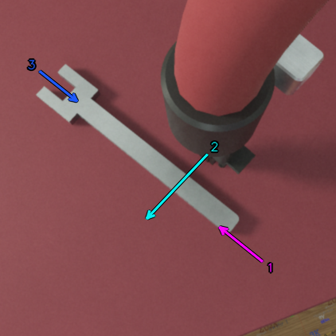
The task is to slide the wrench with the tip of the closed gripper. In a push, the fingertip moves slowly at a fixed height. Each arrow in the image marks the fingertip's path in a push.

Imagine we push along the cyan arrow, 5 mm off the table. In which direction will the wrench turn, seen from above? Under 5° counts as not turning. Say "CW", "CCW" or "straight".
CW
